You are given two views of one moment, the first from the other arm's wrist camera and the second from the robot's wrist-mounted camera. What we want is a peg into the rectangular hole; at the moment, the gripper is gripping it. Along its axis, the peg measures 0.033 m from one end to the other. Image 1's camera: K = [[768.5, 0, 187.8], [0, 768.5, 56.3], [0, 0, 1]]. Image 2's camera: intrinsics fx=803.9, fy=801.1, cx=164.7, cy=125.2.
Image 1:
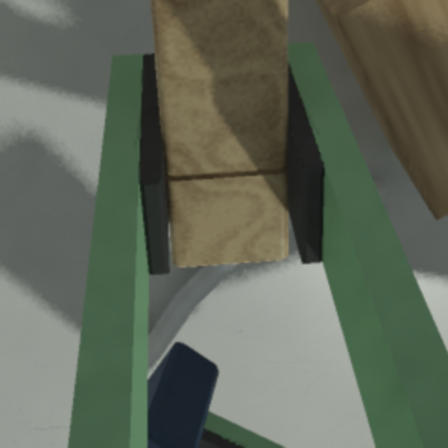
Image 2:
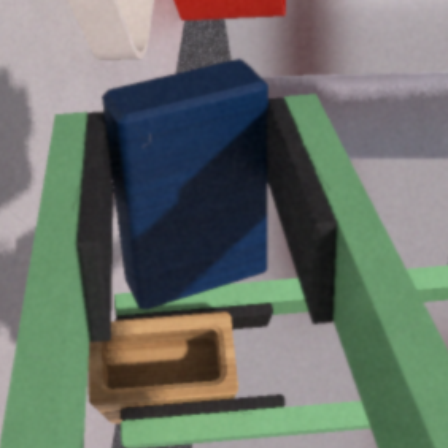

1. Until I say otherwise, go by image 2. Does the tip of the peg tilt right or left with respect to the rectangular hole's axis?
right

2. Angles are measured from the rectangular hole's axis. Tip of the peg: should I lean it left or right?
Left.

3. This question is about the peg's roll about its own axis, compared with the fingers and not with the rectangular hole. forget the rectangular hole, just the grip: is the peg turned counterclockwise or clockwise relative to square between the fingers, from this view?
counterclockwise

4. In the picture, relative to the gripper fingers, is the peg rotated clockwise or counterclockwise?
It's rotated counterclockwise.

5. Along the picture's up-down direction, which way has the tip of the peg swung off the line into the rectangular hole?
Downward

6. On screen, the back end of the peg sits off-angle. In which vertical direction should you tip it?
Down

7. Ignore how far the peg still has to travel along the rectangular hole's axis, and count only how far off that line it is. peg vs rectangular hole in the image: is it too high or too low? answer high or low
high

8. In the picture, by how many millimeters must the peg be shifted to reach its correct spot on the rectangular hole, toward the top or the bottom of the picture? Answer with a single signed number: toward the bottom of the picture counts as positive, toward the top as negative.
+7.4 mm

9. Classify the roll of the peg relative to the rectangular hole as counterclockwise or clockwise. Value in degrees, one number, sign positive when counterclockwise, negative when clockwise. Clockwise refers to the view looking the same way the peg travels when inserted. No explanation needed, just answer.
17

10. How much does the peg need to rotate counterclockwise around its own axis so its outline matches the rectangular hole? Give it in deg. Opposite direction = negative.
-17
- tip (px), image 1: (186, 394)
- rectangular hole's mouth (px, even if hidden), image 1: (222, 202)
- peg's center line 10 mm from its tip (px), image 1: (153, 437)
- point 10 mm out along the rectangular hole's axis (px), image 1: (225, 260)
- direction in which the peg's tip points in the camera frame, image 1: [0.49, -0.80, -0.35]
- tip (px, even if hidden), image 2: (196, 276)
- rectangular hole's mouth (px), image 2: (161, 357)
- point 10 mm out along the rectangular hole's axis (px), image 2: (159, 348)
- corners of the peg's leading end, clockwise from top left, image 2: (129, 279), (244, 245), (263, 273), (144, 310)
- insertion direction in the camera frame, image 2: [0.02, 0.42, 0.91]
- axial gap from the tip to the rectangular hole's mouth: 2.83 cm
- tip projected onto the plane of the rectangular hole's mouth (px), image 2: (194, 315)
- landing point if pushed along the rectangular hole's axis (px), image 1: (173, 236)
